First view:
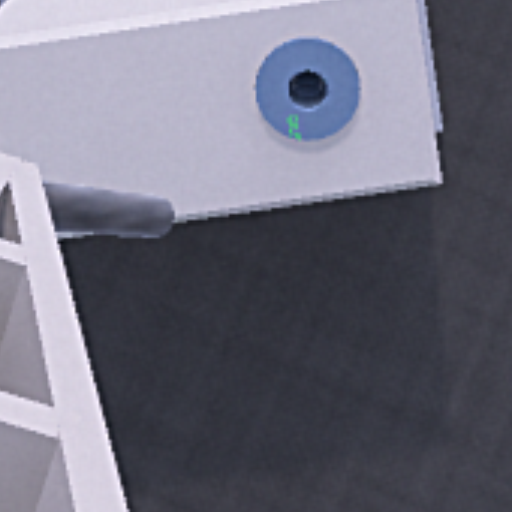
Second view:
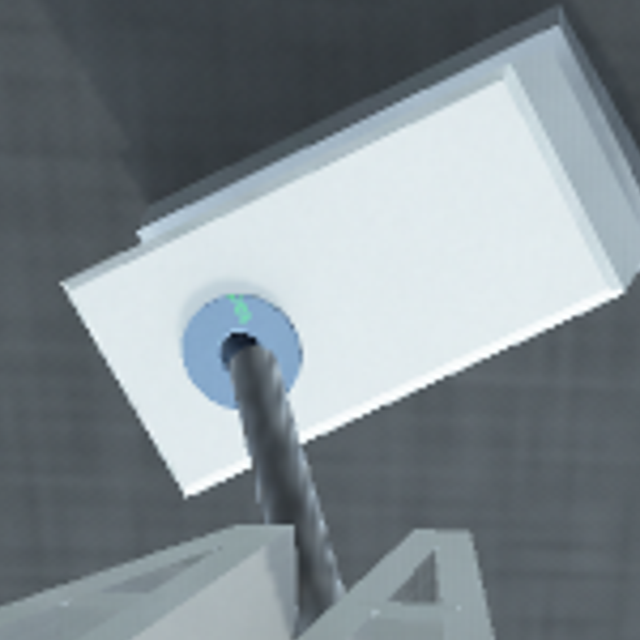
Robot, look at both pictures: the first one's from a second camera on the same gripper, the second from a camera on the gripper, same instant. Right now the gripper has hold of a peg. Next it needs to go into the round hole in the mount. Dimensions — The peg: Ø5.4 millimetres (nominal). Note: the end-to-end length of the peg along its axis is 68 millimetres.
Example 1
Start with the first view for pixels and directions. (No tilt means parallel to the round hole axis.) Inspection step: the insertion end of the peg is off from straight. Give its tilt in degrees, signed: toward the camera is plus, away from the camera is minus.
-20°

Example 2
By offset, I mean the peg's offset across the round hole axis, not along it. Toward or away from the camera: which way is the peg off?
Away from the camera

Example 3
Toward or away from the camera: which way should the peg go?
Toward the camera

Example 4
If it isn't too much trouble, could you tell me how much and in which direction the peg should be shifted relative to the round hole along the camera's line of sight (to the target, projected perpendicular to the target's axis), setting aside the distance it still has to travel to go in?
7.3 mm toward the camera

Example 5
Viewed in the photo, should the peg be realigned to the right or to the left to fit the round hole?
Right

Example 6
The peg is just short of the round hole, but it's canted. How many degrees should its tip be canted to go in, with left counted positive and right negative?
+21°

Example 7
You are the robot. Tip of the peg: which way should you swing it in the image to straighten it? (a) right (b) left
b

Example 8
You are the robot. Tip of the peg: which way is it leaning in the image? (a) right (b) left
a
